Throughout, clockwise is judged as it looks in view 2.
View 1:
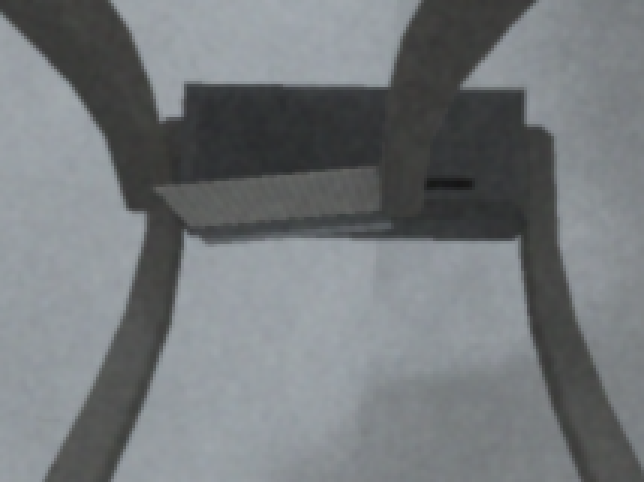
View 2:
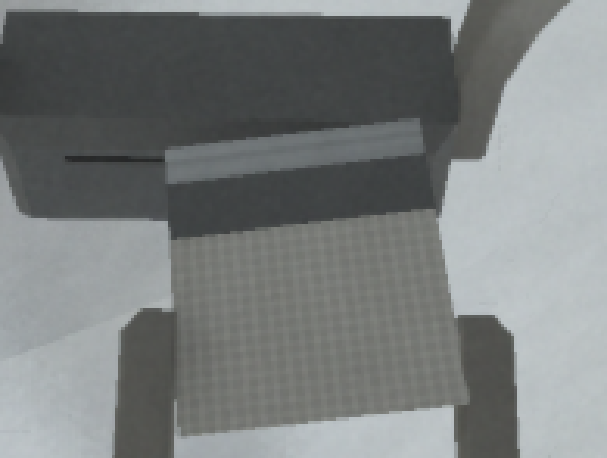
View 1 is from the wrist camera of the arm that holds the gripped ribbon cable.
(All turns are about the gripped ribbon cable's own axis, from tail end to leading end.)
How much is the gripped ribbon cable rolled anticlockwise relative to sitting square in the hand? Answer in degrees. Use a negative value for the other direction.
5
